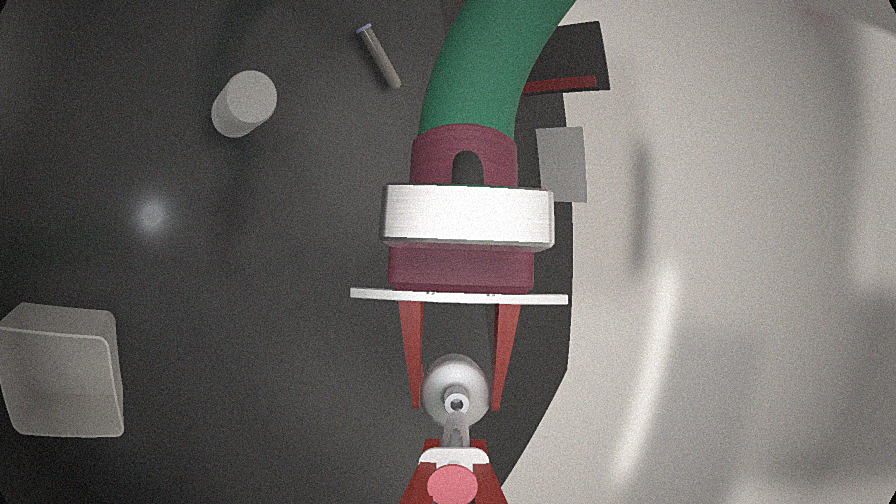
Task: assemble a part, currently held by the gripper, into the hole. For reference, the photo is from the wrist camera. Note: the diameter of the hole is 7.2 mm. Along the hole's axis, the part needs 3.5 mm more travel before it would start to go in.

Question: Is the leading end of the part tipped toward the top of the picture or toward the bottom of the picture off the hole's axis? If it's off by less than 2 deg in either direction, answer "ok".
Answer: Down
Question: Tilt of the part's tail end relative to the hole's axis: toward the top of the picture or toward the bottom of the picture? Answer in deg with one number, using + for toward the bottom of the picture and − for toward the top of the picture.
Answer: -3
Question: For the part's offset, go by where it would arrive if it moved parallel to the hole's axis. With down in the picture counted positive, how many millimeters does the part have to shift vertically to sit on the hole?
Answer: -2.6 mm
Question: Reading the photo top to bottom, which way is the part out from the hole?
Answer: Toward the bottom
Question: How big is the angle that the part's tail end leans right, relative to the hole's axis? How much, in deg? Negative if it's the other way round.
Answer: -2
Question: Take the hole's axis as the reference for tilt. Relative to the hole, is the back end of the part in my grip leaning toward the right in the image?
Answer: No
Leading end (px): (457, 410)
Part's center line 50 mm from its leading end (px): (456, 435)
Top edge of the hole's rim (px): (456, 398)
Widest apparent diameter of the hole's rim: 13 px
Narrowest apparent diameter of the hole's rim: 12 px
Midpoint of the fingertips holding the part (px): (454, 445)
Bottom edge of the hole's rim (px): (456, 410)
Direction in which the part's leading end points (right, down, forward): [0.04, 0.30, 0.95]
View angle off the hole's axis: 13 deg
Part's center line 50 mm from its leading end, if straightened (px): (461, 440)
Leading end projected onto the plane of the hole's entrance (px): (457, 409)
